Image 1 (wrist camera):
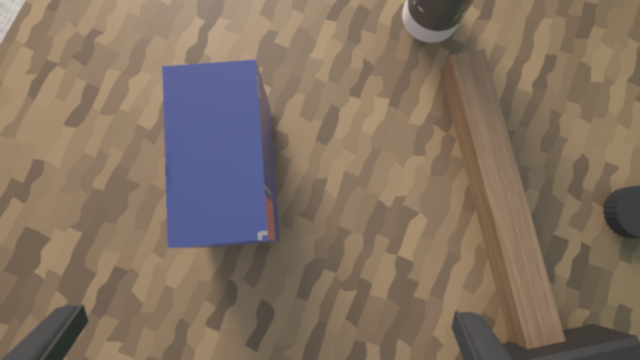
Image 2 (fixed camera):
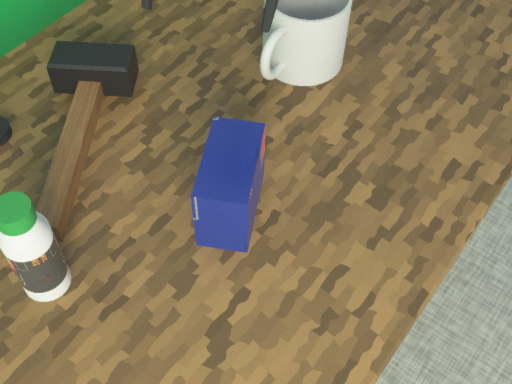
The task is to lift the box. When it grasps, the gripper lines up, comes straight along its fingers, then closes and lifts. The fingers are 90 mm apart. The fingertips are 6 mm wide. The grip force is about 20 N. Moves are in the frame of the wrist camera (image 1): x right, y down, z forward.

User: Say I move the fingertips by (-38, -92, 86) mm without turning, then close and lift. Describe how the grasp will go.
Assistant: The fingers miss it, and close on air.

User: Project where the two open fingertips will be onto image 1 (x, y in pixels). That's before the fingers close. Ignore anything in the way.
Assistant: (110, 48) and (309, 53)

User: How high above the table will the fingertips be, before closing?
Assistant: 85 mm
